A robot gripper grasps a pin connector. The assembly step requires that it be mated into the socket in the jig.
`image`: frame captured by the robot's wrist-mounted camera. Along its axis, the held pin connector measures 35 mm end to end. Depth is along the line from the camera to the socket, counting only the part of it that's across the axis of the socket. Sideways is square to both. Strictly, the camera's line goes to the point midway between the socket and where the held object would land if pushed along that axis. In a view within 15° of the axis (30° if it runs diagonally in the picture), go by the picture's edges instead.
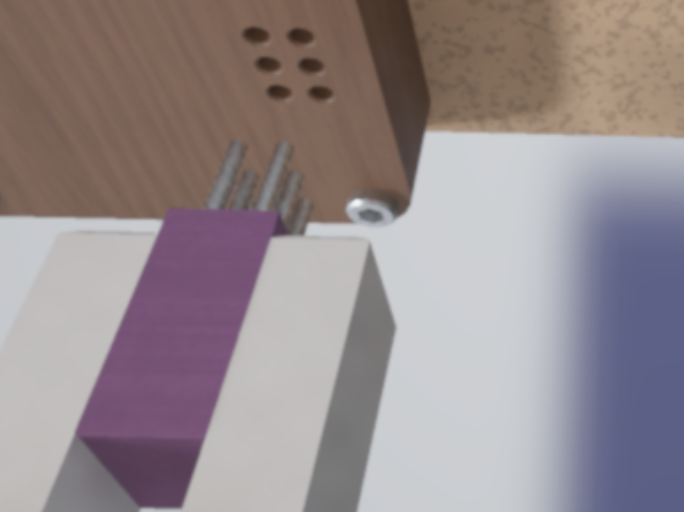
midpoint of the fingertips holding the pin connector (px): [240, 273]
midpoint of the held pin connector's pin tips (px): [273, 175]
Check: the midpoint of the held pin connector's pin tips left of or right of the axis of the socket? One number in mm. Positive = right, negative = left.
1.8
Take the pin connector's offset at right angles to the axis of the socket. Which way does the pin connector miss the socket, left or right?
right
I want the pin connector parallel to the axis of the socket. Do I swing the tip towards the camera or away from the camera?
towards
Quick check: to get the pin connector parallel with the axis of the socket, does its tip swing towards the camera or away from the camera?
towards
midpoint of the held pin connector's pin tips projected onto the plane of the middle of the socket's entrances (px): [299, 89]
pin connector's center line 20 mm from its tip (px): [219, 329]
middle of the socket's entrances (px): [290, 66]
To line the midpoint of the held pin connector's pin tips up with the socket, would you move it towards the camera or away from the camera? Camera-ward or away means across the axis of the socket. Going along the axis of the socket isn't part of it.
towards
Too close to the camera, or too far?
Too far.
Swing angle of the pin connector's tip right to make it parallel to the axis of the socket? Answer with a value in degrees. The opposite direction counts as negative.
-1
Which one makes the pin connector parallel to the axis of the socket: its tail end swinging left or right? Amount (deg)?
1° right
